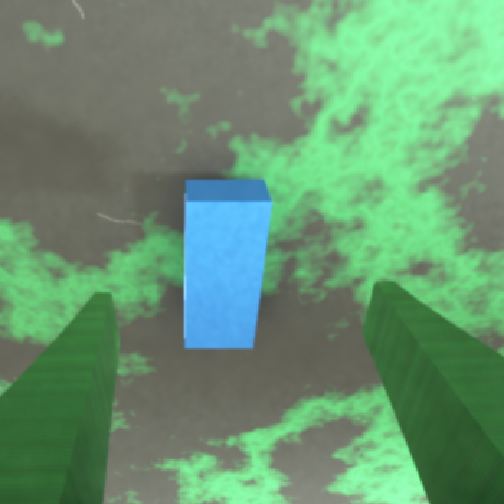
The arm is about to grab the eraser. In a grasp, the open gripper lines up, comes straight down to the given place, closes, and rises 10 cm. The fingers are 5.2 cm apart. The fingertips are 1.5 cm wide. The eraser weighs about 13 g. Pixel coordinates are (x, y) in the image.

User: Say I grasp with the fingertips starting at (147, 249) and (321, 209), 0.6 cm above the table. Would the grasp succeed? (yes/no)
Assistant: yes
